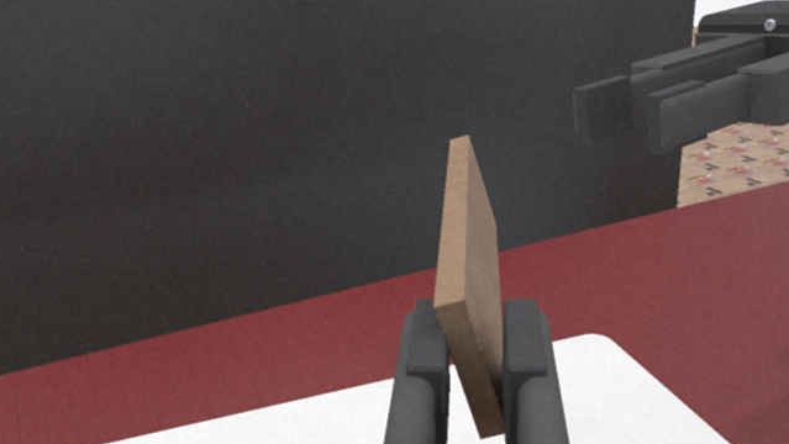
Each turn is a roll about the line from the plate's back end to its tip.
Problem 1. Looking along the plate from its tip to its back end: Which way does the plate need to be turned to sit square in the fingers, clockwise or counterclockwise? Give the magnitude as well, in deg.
16° counterclockwise
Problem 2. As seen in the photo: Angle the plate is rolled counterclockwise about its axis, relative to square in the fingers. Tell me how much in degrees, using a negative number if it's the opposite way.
+16
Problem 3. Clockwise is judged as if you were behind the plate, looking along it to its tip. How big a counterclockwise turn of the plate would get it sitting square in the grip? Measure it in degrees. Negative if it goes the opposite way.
-16
